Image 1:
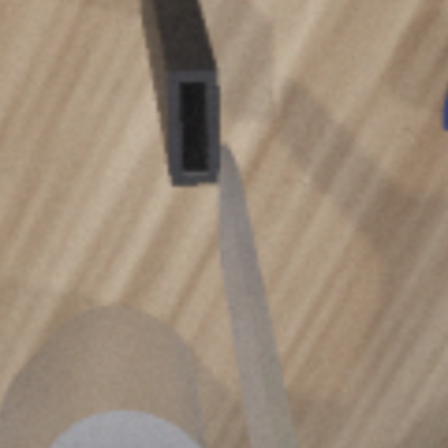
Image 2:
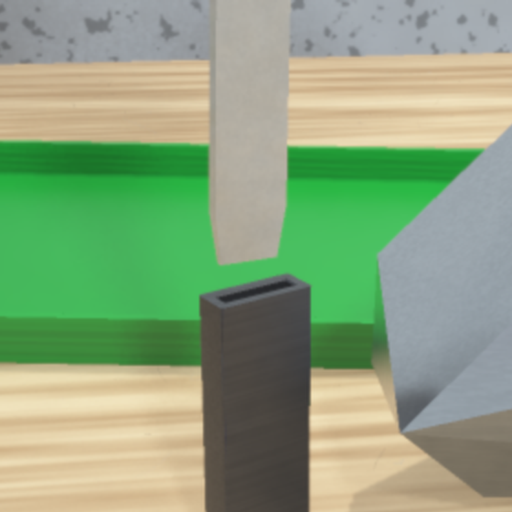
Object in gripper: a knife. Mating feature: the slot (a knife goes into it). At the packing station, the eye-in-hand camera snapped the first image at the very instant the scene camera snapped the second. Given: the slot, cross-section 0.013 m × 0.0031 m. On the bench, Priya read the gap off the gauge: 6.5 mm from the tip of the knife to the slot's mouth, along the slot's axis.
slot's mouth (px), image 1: (194, 129)
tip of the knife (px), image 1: (223, 178)
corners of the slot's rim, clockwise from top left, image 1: (180, 84), (204, 83), (207, 172), (184, 173)
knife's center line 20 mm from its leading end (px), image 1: (240, 273)
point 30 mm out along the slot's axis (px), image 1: (226, 277)
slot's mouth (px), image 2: (255, 290)
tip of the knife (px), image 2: (247, 260)
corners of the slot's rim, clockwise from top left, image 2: (214, 296), (284, 278), (296, 284), (225, 302)
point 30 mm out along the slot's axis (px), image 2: (253, 97)
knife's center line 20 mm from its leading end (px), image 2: (249, 127)
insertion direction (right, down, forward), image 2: [-0.02, 0.89, 0.46]
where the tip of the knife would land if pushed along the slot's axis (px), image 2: (247, 300)
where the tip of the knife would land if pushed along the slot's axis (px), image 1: (216, 150)

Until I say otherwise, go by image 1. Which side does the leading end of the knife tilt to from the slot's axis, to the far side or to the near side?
far side

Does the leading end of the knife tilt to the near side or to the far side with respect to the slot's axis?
far side

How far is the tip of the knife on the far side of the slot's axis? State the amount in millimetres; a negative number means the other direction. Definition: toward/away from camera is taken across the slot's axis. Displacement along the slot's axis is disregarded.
4

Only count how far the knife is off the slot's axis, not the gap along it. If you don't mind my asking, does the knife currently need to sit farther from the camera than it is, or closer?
closer

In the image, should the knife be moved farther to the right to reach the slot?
No

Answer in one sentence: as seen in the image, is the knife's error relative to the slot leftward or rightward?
Its error is rightward.

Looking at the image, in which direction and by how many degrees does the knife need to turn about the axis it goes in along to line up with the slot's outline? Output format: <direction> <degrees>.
counterclockwise 4

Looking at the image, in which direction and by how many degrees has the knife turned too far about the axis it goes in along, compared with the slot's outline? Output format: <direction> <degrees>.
clockwise 4

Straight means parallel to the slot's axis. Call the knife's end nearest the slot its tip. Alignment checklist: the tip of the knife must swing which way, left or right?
left

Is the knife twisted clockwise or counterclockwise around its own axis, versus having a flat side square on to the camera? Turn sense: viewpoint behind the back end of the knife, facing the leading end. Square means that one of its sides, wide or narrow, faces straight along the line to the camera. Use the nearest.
clockwise

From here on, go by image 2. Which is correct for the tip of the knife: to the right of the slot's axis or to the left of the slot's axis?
left
